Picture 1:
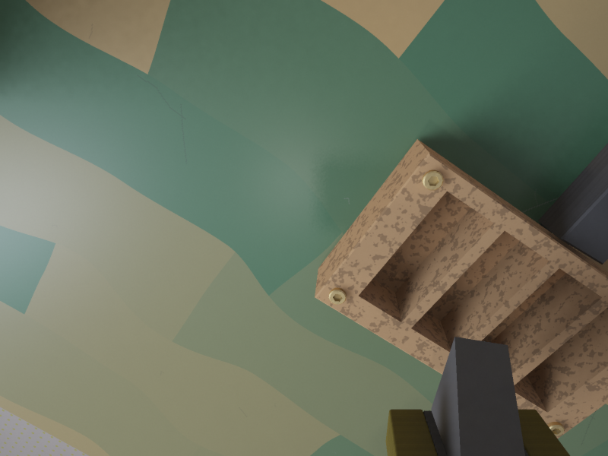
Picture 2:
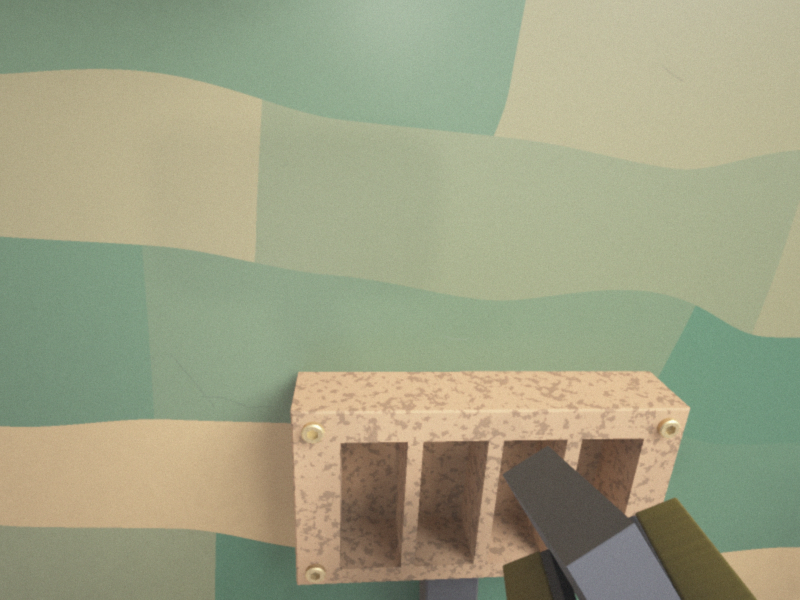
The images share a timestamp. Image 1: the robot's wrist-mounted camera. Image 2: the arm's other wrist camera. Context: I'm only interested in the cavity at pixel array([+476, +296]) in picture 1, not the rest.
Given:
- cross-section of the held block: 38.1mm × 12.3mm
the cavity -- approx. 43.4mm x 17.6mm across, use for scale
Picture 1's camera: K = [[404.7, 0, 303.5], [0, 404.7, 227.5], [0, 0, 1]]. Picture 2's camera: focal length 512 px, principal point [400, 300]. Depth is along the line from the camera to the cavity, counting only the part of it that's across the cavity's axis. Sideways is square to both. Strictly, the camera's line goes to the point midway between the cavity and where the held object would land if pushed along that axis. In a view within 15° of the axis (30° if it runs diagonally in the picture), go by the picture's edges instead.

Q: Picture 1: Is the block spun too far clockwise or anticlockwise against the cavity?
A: anticlockwise
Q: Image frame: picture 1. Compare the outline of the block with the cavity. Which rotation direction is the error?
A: Counterclockwise
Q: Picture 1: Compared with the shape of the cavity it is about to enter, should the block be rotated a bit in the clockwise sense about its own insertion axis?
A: Yes
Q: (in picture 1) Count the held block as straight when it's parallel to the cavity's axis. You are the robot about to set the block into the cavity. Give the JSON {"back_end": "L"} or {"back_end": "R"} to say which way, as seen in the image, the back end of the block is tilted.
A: {"back_end": "L"}
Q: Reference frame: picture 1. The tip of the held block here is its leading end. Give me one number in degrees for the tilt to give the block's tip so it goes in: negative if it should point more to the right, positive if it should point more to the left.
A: +15.8°
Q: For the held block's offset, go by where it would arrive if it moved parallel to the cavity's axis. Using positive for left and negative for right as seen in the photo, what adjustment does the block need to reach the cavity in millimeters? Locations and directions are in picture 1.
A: -12.9 mm
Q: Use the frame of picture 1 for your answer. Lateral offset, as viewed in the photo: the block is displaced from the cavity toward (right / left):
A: Left
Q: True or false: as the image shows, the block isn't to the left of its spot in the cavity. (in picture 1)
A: False
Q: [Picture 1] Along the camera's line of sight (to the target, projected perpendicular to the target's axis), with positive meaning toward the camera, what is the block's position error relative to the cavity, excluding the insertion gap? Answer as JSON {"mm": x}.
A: {"mm": -7.1}
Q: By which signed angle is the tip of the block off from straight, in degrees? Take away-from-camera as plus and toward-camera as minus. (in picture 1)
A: -12.4°
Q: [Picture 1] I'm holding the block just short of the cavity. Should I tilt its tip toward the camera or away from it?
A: Away from the camera.
